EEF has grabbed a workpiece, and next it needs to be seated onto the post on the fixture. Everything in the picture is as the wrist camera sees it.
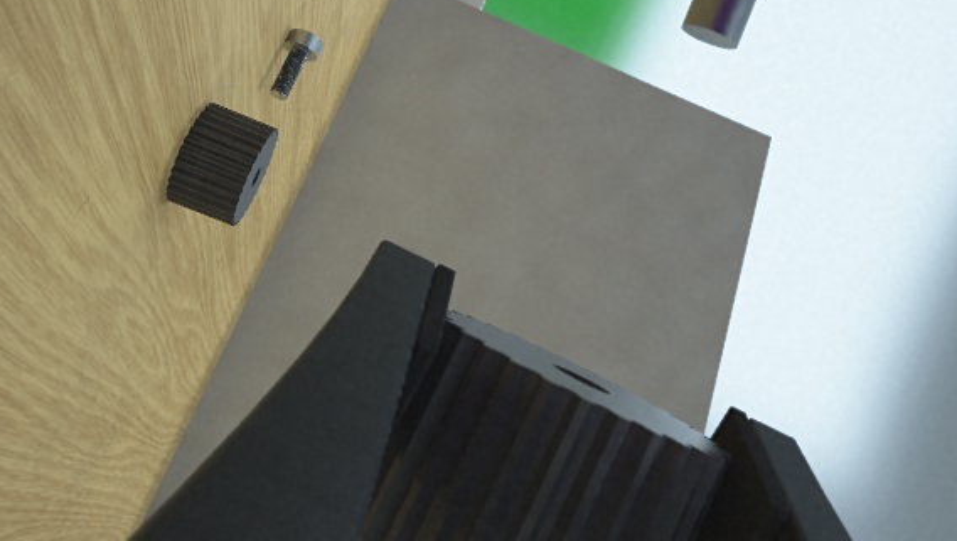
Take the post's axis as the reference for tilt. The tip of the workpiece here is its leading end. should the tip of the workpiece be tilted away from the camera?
no

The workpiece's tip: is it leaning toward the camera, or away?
away

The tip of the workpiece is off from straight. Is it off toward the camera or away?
away

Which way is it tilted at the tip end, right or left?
right

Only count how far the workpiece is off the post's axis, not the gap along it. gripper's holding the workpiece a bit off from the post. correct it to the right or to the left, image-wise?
to the left
